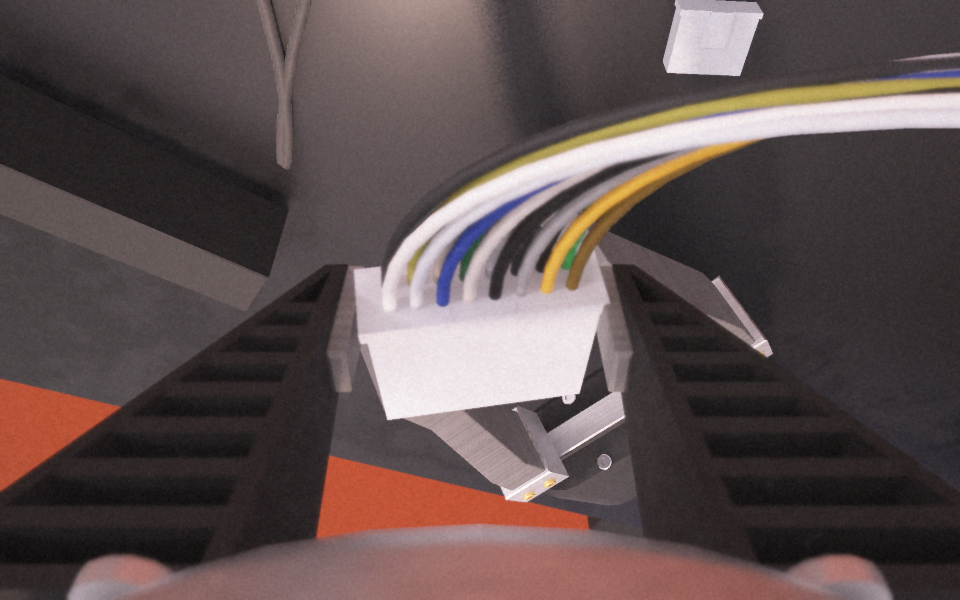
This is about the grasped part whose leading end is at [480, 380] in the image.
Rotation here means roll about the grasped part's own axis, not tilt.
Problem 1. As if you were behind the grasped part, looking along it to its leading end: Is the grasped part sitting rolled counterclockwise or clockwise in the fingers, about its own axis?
counterclockwise
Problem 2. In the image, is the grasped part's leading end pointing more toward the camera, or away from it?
away
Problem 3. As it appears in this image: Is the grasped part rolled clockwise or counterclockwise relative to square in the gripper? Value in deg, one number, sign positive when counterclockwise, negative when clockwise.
+8.5
